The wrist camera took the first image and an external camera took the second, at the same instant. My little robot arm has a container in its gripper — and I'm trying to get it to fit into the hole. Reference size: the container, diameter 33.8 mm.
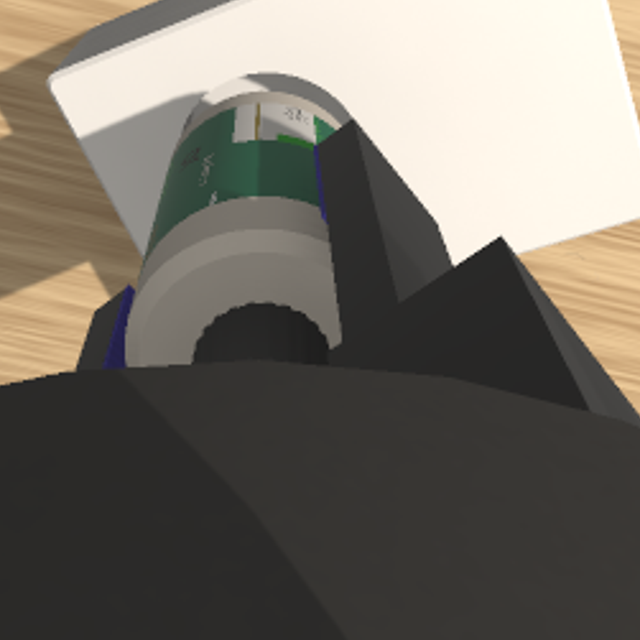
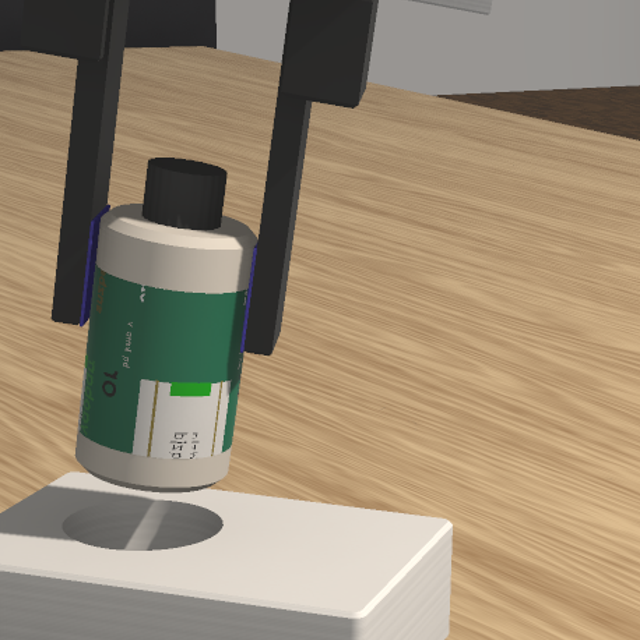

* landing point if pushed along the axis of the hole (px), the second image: (151, 522)
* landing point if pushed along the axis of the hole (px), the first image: (272, 151)
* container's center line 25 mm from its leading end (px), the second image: (164, 364)
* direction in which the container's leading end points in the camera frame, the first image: [-0.01, -0.44, 0.90]
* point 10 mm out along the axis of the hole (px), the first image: (265, 186)
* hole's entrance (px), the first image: (271, 162)
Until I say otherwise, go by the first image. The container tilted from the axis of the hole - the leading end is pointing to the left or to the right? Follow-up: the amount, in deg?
5° left
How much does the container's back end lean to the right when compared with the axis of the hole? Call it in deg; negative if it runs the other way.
5
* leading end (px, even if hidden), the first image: (265, 180)
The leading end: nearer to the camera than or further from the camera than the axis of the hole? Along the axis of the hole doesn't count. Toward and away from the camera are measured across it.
nearer
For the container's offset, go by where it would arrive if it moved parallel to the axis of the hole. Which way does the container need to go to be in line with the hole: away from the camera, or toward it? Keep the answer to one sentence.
It needs to go away from the camera.
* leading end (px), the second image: (151, 469)
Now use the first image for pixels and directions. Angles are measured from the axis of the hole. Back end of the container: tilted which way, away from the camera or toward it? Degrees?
Toward the camera, 5°
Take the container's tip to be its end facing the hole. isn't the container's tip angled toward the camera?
no
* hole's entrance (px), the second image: (143, 524)
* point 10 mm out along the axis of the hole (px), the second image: (142, 482)
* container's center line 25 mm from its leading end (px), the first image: (264, 242)
